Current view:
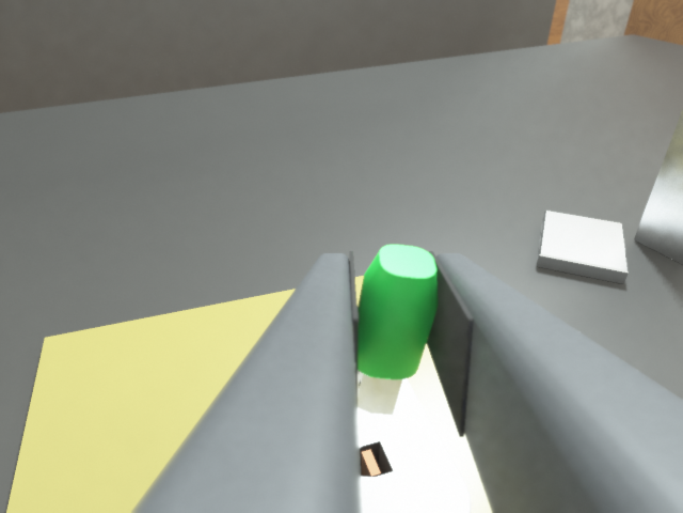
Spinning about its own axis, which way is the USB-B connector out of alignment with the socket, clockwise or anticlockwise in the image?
It's out clockwise.

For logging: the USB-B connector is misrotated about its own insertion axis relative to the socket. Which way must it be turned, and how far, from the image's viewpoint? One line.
counterclockwise 18 degrees

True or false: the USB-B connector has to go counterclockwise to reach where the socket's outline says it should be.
True.

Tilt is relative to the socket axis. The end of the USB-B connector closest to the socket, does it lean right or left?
It leans left.

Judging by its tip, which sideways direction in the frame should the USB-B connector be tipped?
Right

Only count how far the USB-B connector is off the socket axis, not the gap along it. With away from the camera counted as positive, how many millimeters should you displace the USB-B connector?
1 mm

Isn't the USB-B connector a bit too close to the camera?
Yes
